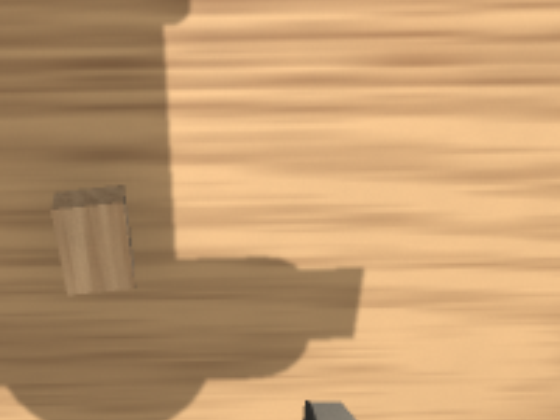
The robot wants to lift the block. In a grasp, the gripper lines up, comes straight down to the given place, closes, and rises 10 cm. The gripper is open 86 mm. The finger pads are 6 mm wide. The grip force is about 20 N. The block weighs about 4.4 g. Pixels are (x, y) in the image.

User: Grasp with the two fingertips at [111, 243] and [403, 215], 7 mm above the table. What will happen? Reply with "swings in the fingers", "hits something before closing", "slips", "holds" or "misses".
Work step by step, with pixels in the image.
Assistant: Way in: a finger hits the block at [111, 259].
Answer: hits something before closing
